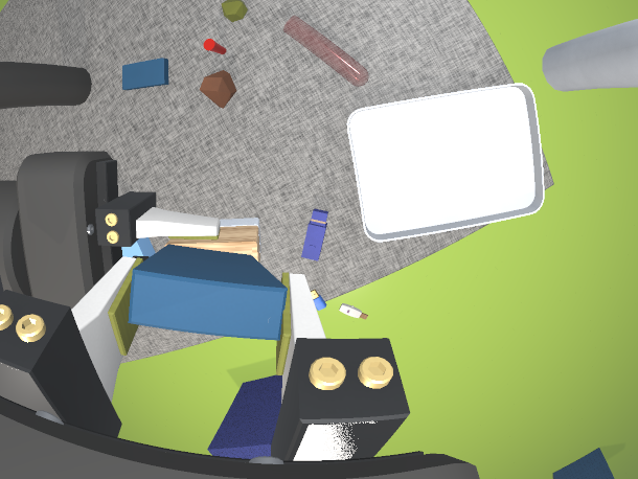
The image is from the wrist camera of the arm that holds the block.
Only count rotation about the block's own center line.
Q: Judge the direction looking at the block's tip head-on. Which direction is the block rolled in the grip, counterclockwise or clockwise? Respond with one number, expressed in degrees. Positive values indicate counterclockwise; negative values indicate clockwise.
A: +3
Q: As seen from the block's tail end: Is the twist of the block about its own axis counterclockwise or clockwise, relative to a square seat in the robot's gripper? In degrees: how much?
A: 3° clockwise
